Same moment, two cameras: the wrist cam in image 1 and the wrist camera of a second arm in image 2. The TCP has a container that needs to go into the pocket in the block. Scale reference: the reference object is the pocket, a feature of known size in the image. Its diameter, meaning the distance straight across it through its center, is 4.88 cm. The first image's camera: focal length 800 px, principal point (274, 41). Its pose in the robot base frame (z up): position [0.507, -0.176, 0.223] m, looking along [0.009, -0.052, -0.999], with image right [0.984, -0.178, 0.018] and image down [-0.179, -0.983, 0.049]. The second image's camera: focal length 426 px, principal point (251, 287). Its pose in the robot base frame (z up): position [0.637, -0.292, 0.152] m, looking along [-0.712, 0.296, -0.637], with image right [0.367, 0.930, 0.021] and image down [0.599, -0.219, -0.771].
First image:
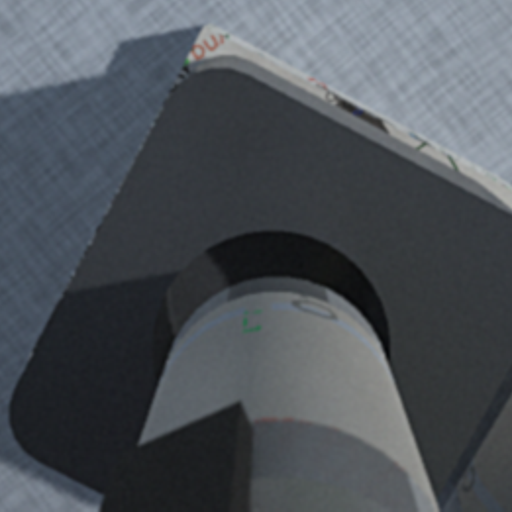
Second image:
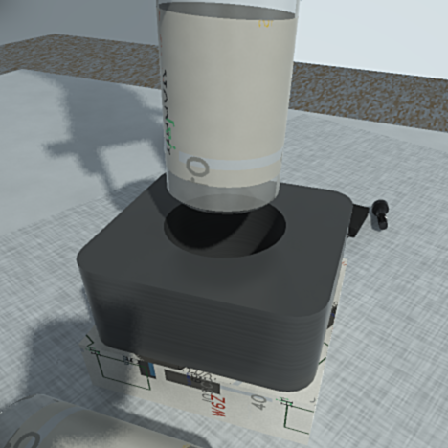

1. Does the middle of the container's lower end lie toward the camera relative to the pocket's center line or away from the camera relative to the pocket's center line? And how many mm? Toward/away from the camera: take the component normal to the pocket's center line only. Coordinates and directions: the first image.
Away, 0.6 mm

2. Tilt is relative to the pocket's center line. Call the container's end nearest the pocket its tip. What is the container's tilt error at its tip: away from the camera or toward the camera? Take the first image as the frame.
The tip is off by 2.9° away from the camera.

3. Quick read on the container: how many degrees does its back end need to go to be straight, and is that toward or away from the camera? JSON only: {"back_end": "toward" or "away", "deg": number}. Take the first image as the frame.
{"back_end": "away", "deg": 2.9}
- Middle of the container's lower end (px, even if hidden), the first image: (276, 385)
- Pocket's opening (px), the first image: (271, 348)
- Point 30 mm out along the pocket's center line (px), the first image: (274, 426)
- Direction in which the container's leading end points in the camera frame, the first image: [0.00, 0.00, 1.00]
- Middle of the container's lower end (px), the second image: (223, 189)
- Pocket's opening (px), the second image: (225, 222)
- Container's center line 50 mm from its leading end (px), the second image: (227, 37)
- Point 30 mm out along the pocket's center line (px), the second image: (223, 149)
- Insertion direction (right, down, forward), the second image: [-0.02, 0.77, 0.64]
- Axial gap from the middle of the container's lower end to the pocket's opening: 14.7 mm
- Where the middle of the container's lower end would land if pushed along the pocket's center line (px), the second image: (224, 223)
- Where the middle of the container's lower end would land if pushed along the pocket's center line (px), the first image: (275, 351)
